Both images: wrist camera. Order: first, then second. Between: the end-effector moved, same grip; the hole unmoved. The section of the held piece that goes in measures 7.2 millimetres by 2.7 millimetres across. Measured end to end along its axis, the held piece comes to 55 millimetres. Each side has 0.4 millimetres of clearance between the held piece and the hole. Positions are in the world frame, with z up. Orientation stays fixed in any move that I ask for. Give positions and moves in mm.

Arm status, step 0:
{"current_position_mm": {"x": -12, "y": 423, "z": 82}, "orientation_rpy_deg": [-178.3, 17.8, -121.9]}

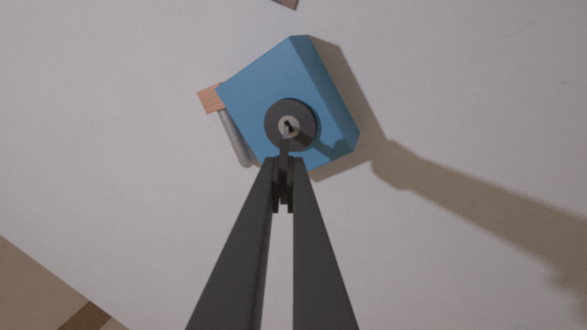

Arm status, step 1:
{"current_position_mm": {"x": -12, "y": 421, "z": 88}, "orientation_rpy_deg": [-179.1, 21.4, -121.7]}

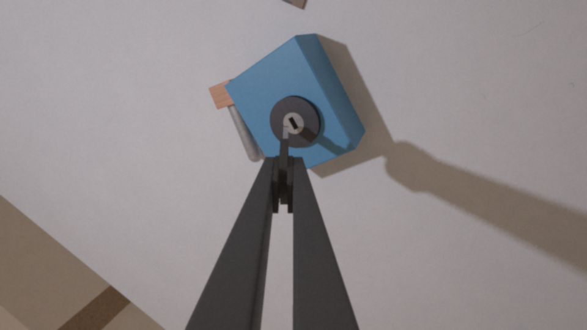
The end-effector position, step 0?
{"x": -12, "y": 423, "z": 82}
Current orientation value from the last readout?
[-179.1, 21.4, -121.7]
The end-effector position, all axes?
{"x": -12, "y": 421, "z": 88}
